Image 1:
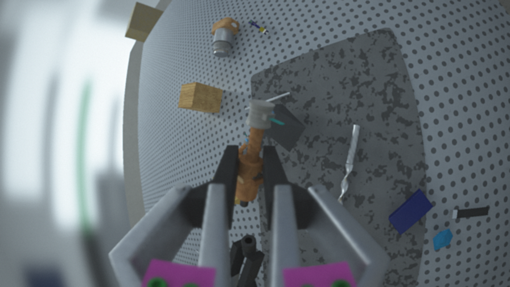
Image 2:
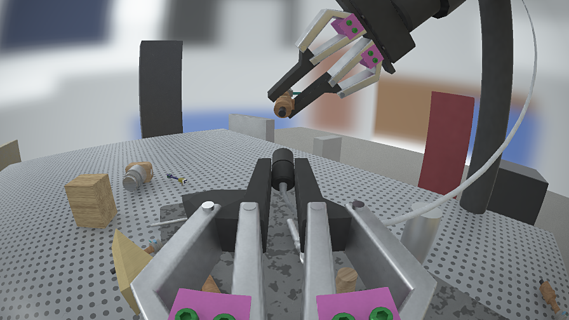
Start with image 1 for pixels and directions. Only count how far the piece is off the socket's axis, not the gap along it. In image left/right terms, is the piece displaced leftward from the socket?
Yes

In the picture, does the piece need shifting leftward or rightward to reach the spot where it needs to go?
It needs shifting rightward.

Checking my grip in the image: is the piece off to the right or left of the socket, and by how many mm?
Left, 1.5 mm

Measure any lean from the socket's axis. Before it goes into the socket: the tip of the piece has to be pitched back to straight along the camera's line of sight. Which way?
Away from the lens

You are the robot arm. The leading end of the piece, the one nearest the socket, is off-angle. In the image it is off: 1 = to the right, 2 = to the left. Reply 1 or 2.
2

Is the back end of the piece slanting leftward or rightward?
It slants rightward.

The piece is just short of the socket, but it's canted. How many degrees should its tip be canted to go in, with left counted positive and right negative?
-11°
